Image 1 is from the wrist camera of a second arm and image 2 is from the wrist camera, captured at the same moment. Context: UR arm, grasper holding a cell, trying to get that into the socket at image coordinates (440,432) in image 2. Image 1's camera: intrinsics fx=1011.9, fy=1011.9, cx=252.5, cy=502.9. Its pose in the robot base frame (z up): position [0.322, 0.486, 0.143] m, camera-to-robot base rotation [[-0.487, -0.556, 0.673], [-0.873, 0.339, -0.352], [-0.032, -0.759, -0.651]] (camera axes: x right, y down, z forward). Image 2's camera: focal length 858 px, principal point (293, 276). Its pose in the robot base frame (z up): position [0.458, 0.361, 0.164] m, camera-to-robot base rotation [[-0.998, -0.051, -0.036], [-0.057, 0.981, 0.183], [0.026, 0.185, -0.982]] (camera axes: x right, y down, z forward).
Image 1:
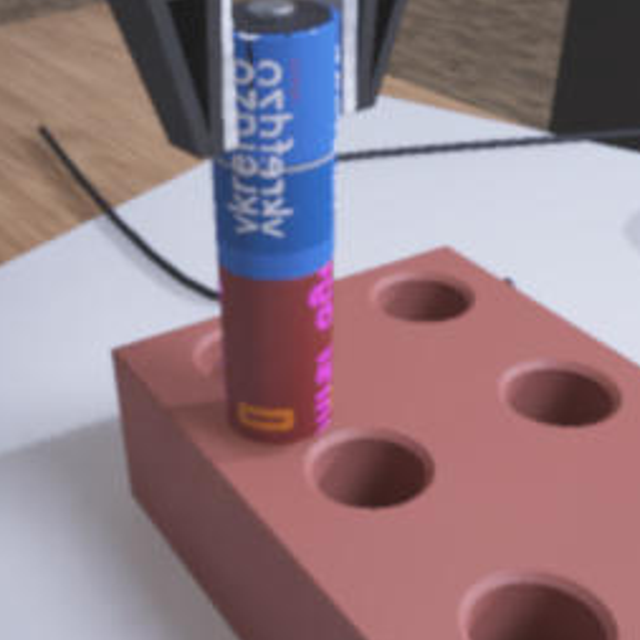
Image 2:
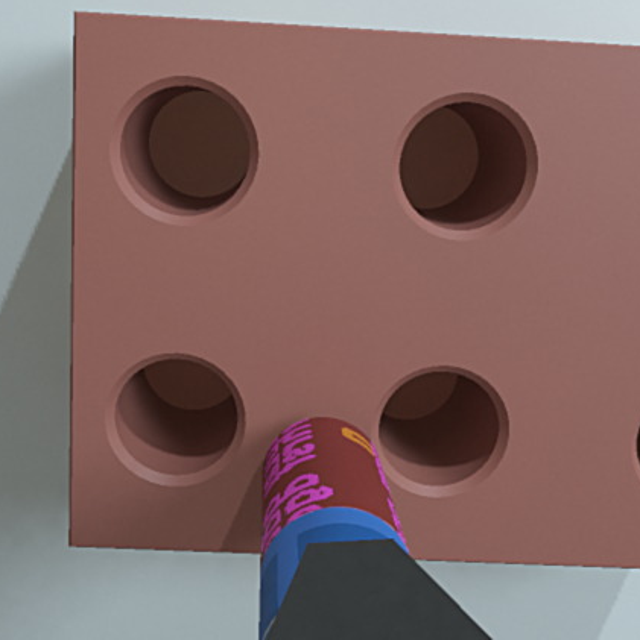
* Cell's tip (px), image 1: (278, 414)
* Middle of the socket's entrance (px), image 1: (369, 466)
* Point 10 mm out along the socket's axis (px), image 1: (371, 417)
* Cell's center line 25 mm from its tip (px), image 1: (275, 285)
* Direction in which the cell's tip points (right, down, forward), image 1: [0.03, 0.76, 0.65]
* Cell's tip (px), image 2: (321, 472)
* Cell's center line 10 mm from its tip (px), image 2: (325, 500)
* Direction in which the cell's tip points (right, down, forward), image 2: [-0.03, -0.19, 0.98]
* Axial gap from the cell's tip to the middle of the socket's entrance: 1.8 mm
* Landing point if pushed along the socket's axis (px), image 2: (320, 467)
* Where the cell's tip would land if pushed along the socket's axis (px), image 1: (278, 423)
